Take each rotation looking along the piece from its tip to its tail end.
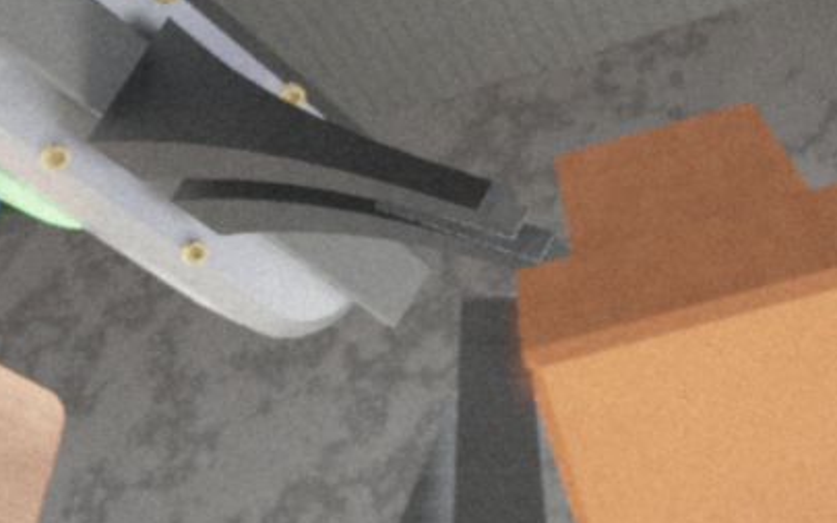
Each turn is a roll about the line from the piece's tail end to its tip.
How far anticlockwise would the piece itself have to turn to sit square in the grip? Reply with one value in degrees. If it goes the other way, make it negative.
16
